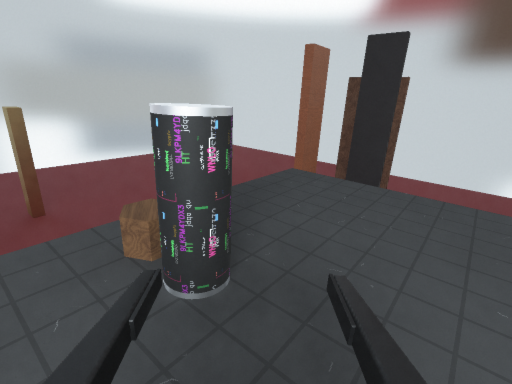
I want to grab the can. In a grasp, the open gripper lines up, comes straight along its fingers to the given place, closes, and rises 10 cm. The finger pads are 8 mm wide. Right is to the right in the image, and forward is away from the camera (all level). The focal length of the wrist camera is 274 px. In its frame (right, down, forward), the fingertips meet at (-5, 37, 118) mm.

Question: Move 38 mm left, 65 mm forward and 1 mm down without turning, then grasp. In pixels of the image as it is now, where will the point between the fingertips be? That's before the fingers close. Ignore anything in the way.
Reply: (190, 216)

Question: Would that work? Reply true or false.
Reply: false

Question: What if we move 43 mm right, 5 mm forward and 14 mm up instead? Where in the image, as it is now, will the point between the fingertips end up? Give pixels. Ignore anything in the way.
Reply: (345, 247)

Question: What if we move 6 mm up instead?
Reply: (245, 268)
